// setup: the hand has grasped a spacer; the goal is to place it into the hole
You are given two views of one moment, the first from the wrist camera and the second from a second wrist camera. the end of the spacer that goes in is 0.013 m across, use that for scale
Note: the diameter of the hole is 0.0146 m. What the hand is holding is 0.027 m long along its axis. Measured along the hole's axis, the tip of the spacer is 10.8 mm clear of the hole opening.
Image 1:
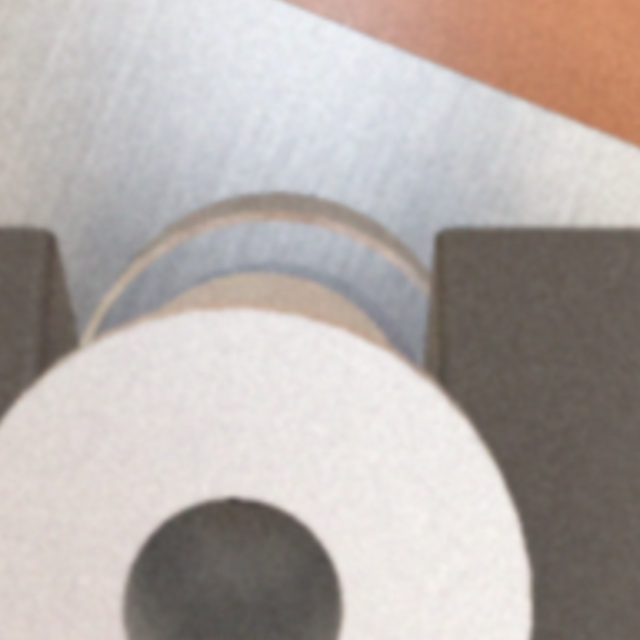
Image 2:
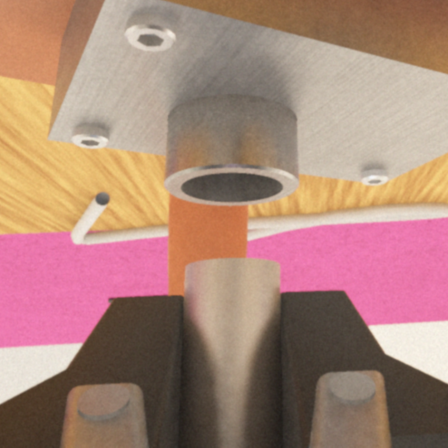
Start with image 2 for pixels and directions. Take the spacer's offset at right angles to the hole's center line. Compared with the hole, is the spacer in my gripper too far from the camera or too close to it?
It's too far from the camera.

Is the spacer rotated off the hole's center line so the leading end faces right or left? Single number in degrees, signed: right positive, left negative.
0

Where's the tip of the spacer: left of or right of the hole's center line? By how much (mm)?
0.2 mm right

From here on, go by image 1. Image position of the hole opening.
[271, 418]

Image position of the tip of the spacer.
[259, 428]

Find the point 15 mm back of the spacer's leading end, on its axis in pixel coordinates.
[247, 512]

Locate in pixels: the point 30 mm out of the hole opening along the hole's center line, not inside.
[248, 591]

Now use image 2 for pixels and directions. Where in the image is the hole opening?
[232, 188]

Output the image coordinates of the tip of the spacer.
[233, 266]

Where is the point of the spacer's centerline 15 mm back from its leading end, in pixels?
[231, 383]

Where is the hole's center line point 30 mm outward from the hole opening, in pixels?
[229, 420]

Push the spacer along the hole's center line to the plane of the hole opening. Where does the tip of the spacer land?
[234, 191]

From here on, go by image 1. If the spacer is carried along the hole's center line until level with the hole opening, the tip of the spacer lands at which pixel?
[266, 383]

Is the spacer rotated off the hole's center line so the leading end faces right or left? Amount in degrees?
0°
